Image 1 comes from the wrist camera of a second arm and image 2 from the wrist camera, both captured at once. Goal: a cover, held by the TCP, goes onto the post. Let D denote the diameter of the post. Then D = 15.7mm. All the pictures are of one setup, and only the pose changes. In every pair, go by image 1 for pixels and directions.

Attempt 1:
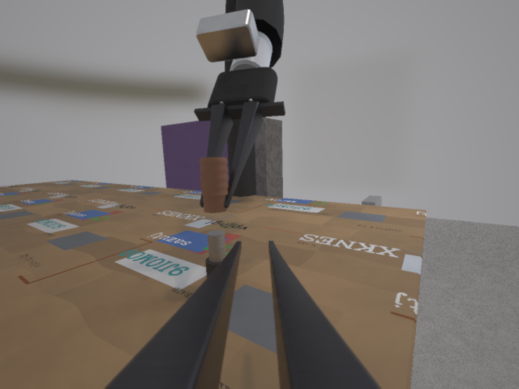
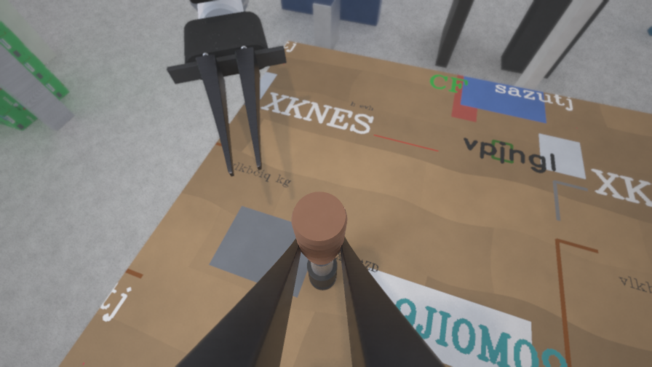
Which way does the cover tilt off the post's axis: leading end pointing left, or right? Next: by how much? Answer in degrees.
Left, 1°

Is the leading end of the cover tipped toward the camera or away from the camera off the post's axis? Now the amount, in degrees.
Toward, 3°

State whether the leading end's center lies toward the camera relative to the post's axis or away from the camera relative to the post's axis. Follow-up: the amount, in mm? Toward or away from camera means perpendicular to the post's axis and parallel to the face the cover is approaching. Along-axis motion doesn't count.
Away, 1.7 mm

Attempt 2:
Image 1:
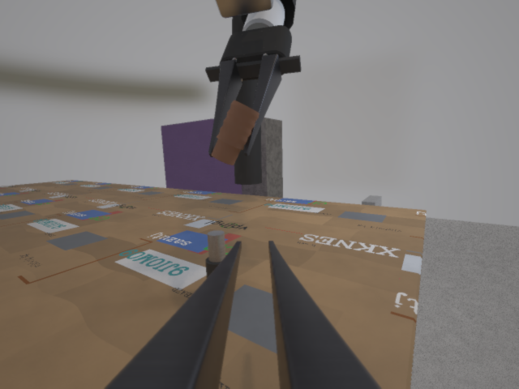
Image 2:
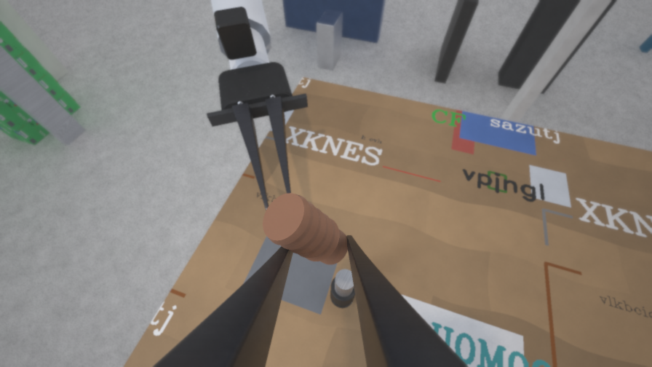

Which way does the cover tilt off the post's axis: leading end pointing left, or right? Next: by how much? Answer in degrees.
Left, 27°

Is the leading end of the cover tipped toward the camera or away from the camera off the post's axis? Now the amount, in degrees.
Away, 11°

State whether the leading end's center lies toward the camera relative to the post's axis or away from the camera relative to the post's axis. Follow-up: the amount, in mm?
Toward, 5.6 mm

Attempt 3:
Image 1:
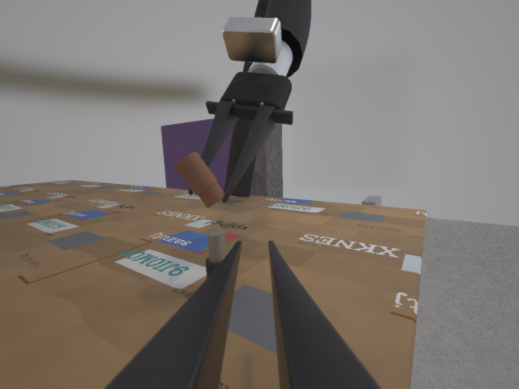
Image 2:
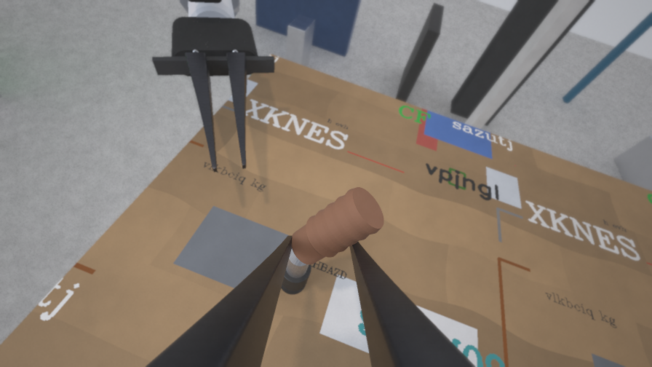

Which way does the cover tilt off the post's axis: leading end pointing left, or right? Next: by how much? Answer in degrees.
Right, 33°

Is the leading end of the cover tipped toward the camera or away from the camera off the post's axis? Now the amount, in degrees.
Toward, 9°

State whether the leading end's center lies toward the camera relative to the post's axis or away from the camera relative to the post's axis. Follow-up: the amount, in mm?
Away, 5.8 mm

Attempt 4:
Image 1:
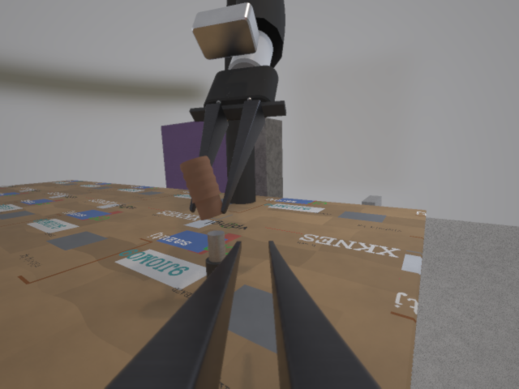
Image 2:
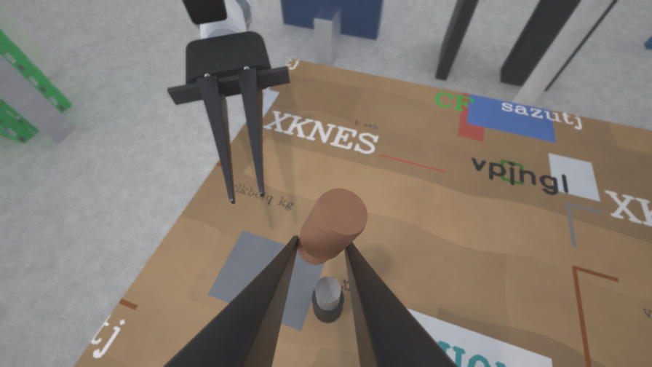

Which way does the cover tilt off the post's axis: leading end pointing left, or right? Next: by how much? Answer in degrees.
Right, 15°

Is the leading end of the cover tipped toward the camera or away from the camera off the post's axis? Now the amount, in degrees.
Toward, 9°

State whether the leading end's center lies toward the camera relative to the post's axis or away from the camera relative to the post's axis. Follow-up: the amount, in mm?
Toward, 20.3 mm
